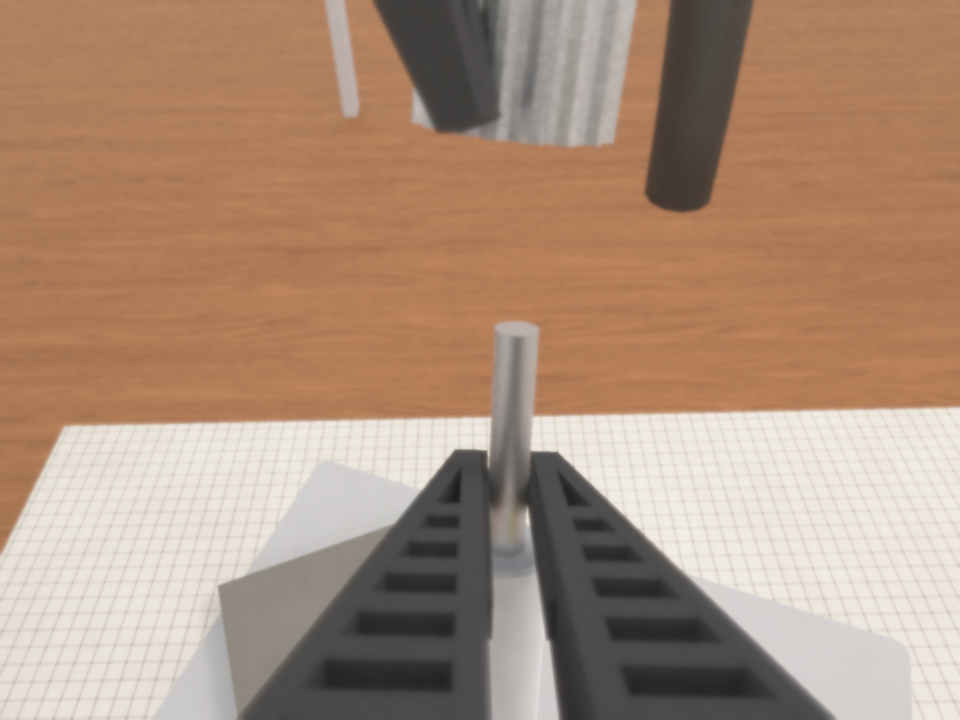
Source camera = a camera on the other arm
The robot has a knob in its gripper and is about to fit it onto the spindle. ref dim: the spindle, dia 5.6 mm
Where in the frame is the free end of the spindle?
(516, 328)
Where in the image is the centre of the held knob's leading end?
(512, 129)
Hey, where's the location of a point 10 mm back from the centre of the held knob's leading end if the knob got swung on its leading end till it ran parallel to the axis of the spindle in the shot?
(516, 36)
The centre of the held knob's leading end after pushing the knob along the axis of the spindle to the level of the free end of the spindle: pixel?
(503, 322)
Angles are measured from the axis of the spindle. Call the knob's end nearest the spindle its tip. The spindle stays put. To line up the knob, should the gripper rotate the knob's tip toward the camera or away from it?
Rotate the tip 1.7° toward the camera.
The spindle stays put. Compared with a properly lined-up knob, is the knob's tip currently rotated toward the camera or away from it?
The tip is rotated 1.7° away from the camera.
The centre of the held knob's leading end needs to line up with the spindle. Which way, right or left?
Right
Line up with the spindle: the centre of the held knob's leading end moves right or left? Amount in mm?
1.8 mm right
